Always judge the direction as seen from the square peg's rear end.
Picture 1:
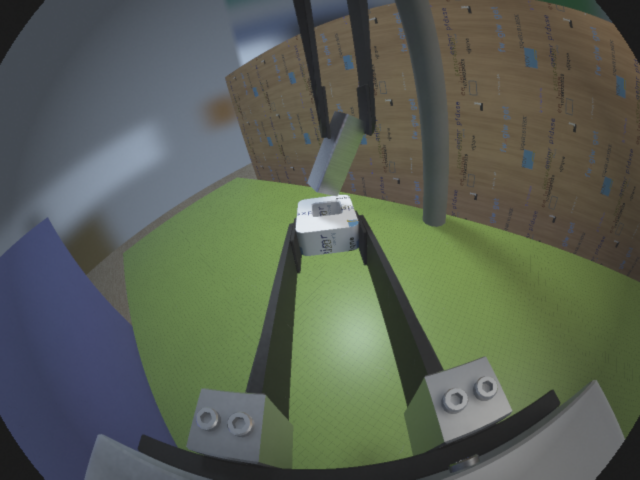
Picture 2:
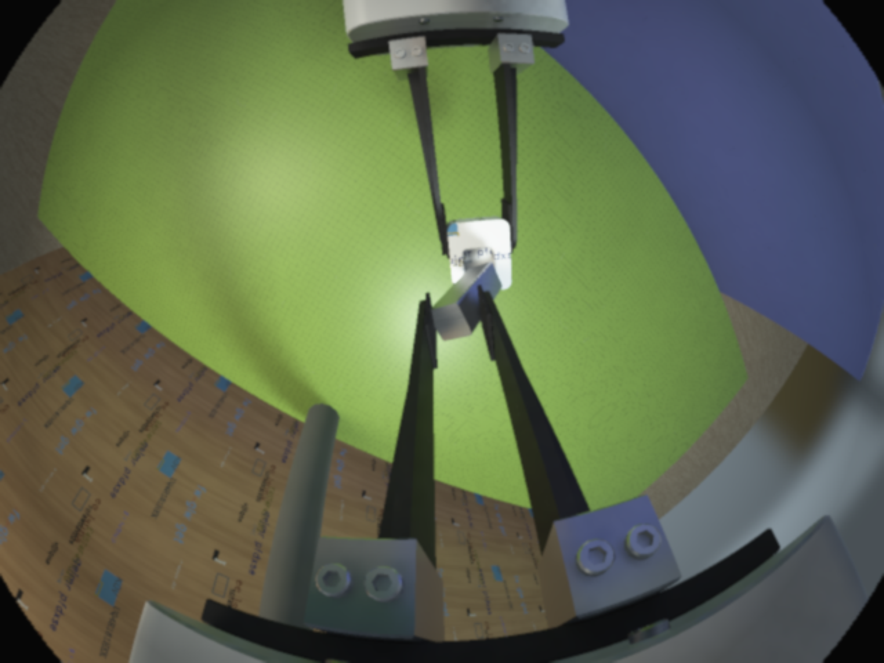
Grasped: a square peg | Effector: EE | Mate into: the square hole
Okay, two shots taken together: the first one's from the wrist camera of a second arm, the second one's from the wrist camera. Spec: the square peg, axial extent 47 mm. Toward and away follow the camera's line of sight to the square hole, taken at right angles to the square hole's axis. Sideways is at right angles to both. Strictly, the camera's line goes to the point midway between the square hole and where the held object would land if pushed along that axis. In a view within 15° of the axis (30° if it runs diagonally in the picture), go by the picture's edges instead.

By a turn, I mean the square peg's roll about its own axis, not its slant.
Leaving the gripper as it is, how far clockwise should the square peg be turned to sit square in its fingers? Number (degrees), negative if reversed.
20
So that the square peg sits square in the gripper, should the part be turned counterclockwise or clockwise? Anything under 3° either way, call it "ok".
Clockwise
